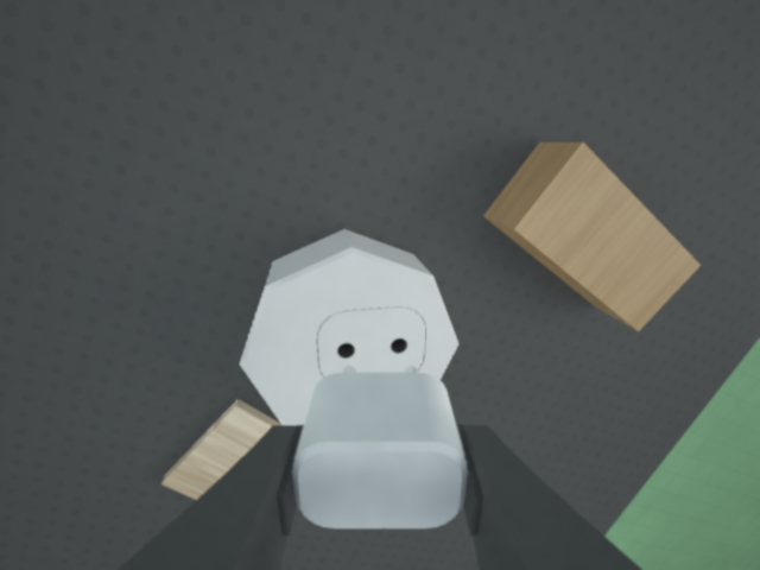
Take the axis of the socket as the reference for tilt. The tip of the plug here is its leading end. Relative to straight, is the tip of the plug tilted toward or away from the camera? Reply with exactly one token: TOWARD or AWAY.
AWAY
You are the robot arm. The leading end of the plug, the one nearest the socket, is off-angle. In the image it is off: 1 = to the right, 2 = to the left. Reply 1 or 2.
1
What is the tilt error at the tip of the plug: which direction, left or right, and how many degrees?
Right, 9°
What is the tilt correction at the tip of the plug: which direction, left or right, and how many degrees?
Left, 9°
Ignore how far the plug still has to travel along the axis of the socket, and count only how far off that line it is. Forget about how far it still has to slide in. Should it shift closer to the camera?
No
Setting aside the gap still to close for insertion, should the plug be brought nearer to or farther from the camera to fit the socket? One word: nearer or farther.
farther
